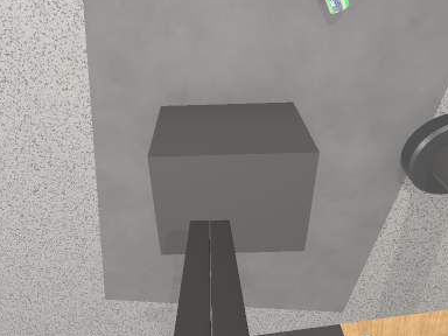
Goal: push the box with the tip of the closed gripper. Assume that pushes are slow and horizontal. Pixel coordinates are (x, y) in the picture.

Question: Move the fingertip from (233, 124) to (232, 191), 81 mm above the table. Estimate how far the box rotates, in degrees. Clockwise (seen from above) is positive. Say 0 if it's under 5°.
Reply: 0

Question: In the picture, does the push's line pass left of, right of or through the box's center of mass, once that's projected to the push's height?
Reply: Through it

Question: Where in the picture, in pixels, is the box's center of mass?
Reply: (229, 175)

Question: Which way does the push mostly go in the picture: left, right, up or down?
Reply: down
